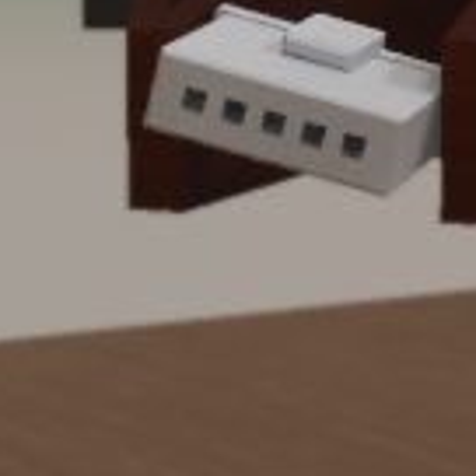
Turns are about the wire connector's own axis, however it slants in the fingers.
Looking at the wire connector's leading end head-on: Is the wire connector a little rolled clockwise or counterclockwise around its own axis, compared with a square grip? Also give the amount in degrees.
14° clockwise
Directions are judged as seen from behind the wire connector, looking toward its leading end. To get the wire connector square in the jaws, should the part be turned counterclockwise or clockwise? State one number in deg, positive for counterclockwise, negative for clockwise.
-14
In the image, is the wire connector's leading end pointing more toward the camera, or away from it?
Toward
